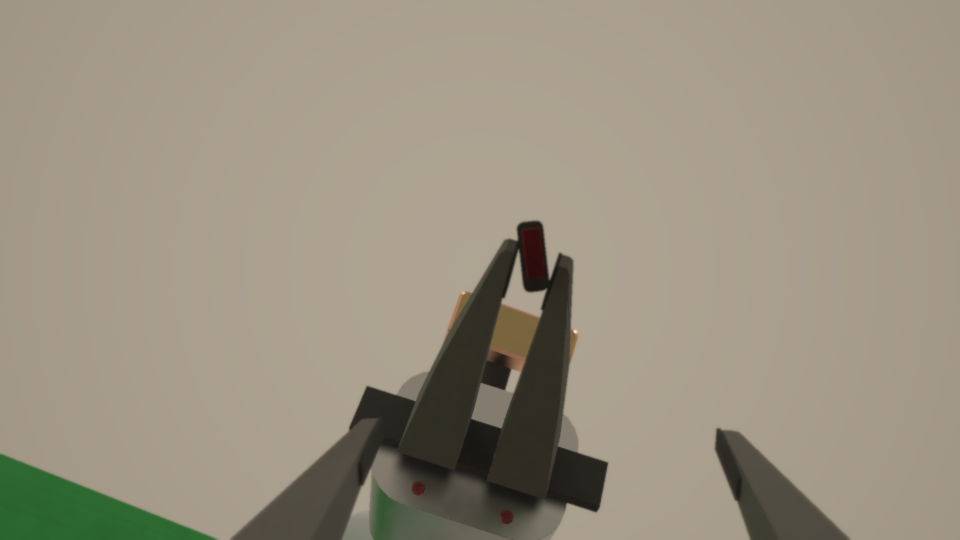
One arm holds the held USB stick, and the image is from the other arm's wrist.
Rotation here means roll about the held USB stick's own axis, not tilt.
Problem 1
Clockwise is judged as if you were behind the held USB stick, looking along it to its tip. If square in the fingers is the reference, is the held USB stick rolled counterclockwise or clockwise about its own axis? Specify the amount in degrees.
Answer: clockwise, 23 deg

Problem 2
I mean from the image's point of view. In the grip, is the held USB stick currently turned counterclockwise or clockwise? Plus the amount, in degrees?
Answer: counterclockwise, 23 deg

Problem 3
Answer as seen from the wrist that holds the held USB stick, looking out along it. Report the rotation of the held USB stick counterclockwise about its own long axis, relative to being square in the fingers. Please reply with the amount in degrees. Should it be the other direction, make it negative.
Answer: -23

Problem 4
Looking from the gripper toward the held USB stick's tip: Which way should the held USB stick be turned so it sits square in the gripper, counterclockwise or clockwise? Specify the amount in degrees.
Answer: counterclockwise, 23 deg
